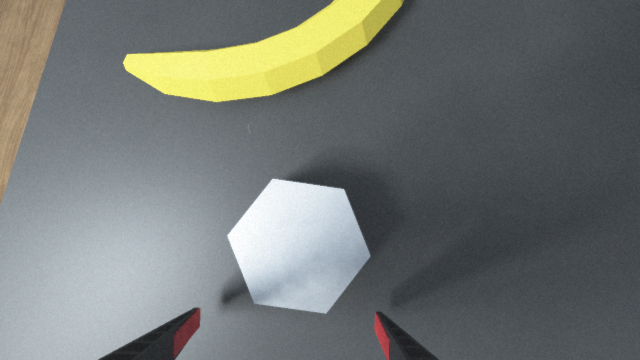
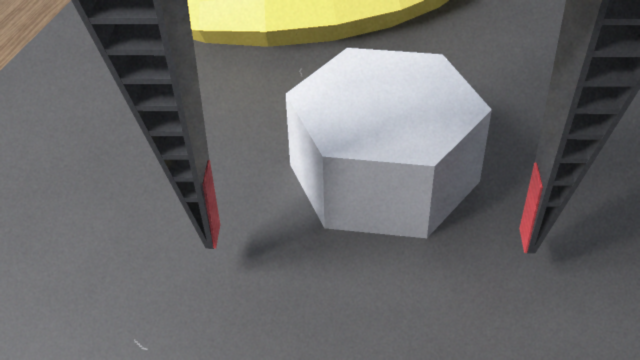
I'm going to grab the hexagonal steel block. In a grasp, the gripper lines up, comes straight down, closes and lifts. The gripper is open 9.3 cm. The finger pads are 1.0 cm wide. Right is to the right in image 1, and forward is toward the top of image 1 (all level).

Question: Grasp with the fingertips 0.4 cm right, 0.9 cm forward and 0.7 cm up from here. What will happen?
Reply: It slips out as the fingers close.
